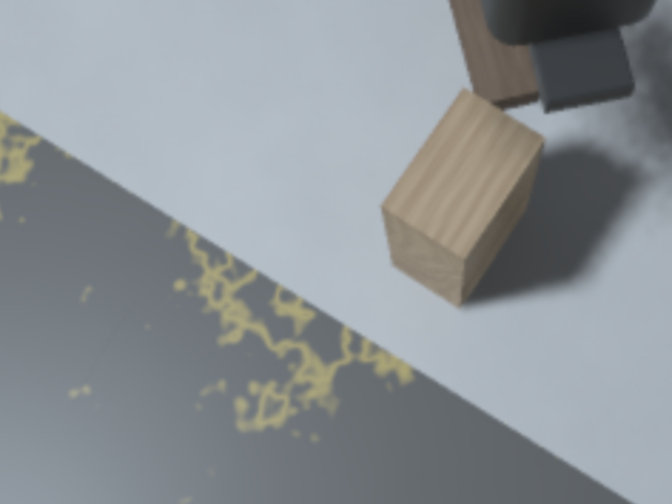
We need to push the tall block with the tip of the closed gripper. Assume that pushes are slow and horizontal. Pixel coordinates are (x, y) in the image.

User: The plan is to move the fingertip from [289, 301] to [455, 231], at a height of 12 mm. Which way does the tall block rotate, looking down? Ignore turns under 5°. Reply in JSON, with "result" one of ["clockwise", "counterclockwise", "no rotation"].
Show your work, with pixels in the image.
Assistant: In the image, it goes mostly right.
The center of mass is at [461, 208]. Projected to the push's height, it's at [459, 230].
The push's line passes through the center of mass.
Pushing right, through the center of mass, slides it with almost no turn.
Answer: {"result": "no rotation"}
